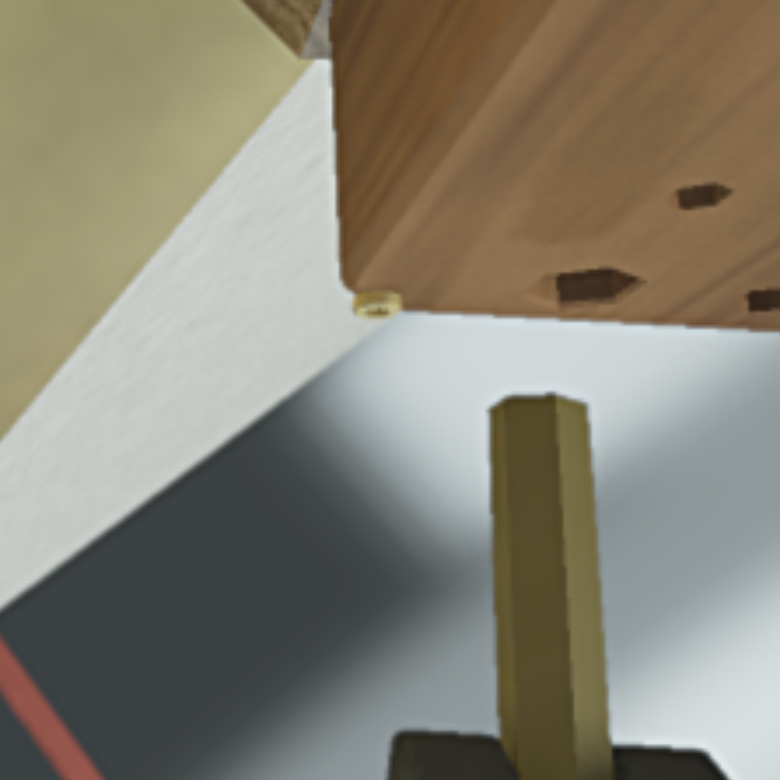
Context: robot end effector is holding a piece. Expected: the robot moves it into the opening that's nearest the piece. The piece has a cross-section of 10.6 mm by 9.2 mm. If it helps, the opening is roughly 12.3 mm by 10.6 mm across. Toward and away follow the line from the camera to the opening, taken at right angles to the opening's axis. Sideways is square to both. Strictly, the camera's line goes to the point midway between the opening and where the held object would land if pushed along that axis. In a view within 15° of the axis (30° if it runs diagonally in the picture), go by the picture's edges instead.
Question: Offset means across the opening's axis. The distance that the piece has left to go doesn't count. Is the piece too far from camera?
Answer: No
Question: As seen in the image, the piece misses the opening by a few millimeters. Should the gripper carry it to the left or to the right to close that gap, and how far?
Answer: To the right, 6 mm
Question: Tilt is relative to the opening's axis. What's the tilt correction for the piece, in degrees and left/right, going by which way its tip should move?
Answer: 3° left
